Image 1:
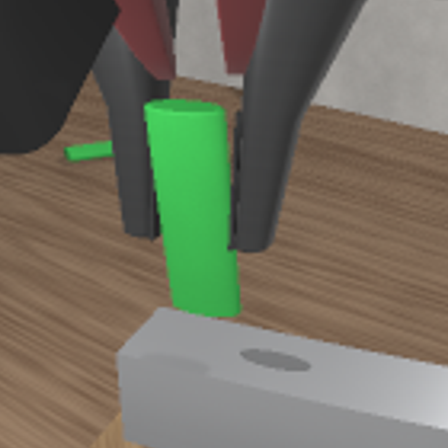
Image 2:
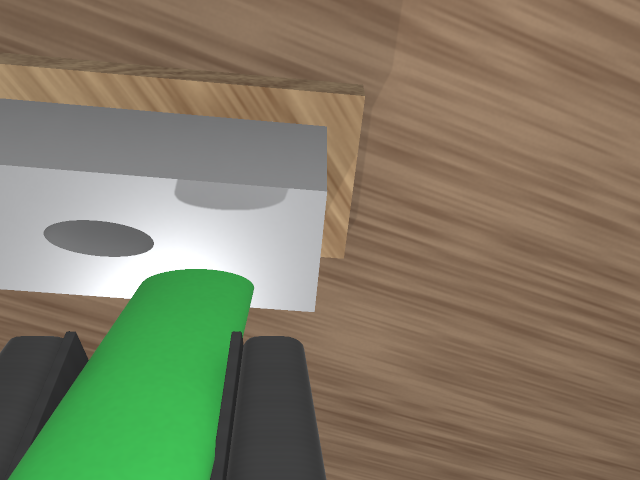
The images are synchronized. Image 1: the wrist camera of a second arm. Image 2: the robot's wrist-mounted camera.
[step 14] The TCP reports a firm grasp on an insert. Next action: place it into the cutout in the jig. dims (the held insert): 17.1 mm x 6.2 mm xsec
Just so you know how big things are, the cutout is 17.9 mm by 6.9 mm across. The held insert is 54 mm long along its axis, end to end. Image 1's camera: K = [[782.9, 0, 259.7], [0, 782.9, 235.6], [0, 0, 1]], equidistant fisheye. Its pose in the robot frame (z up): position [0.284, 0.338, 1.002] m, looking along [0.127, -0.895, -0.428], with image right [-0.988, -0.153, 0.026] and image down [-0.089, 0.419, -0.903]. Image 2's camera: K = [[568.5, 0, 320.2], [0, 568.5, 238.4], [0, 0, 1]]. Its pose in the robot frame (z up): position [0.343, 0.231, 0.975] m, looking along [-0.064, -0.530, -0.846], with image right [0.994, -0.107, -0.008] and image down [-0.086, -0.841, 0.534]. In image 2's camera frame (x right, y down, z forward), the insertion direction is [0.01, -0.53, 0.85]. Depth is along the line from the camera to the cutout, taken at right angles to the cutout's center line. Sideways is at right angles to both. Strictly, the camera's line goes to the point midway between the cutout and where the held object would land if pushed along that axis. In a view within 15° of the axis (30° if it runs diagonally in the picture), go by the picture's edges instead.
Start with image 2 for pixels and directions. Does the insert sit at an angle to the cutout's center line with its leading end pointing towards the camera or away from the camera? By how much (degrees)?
away, 11°

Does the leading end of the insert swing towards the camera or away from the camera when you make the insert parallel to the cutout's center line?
towards

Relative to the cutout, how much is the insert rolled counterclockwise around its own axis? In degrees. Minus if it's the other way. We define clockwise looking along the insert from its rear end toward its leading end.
5

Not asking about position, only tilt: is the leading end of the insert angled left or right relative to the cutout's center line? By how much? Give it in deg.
right, 5°

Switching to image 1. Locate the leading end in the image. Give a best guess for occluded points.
x=206, y=308

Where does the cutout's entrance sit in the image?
x=275, y=360

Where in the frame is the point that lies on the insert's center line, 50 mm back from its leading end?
x=185, y=122

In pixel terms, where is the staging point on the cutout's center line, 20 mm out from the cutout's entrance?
x=278, y=286

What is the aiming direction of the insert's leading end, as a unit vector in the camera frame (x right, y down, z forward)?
[0.04, 0.80, 0.60]

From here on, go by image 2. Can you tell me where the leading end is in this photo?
x=197, y=286

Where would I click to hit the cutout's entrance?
x=99, y=238

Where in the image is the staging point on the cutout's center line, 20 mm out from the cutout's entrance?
x=48, y=318

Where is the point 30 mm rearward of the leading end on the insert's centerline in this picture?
x=140, y=412

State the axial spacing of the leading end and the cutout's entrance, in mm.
10 mm

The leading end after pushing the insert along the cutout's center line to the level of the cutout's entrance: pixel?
x=209, y=250

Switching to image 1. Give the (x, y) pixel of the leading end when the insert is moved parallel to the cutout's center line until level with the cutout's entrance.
x=207, y=343
